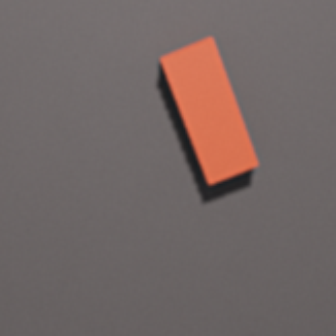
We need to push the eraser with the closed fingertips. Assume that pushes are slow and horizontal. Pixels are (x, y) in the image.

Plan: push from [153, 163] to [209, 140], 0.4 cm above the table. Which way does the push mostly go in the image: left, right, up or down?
right

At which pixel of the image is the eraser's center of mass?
[209, 111]

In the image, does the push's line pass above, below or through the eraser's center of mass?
Below it

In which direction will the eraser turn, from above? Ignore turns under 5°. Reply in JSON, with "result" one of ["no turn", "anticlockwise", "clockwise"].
{"result": "anticlockwise"}
